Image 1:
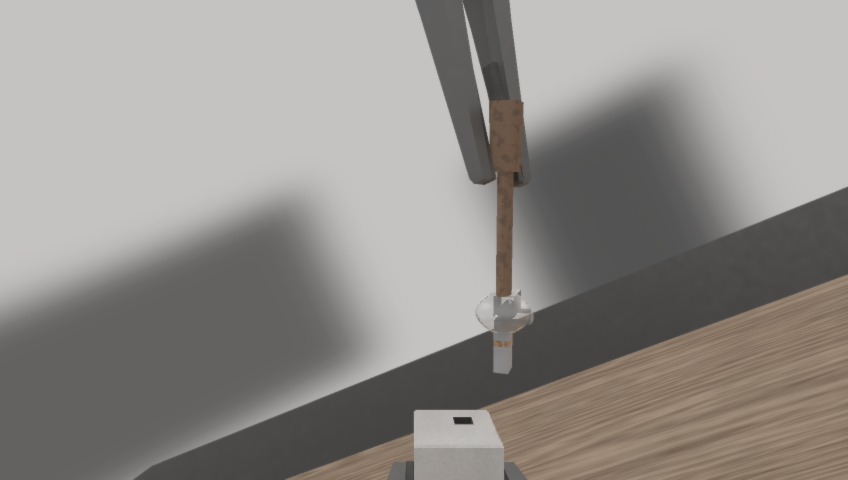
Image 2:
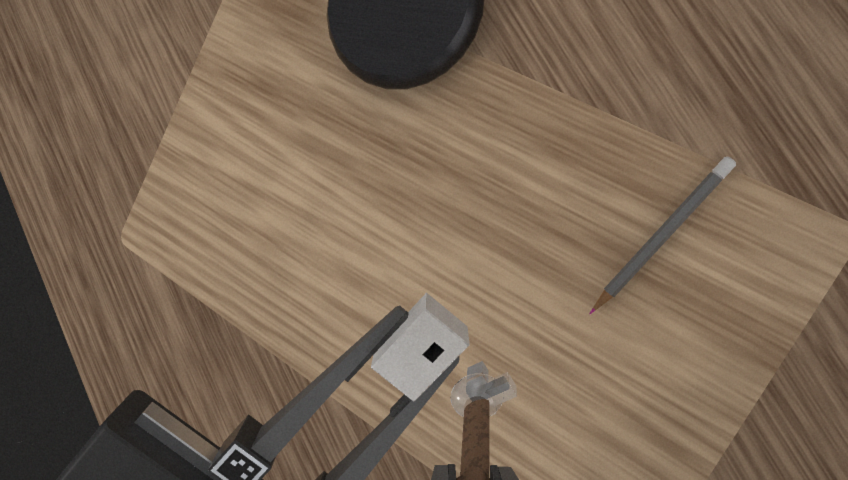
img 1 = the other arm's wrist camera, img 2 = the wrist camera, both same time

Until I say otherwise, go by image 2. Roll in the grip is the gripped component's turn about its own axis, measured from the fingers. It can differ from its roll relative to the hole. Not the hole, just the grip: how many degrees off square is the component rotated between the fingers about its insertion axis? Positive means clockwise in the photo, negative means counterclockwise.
-31°
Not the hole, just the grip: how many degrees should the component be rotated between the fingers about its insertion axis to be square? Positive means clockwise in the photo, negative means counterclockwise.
31°
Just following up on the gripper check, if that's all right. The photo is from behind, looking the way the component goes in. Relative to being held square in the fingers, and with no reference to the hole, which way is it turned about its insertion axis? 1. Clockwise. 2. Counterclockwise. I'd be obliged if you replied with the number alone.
2
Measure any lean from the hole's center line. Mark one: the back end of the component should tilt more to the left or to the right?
right
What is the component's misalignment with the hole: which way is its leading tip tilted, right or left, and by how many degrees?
Right, 5 degrees
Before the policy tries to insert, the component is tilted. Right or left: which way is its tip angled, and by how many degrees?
Right, 5 degrees
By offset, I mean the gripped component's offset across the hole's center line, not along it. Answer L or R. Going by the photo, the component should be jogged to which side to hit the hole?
L
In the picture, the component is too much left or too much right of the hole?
Too much right
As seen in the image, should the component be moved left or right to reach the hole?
Left
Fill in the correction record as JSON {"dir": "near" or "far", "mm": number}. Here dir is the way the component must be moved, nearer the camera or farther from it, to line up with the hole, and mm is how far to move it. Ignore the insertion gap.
{"dir": "near", "mm": 1}
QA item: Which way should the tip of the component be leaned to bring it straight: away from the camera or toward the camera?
The tip should be leaned 5° away from the camera.
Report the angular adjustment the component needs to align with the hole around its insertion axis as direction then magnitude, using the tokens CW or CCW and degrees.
CCW 18
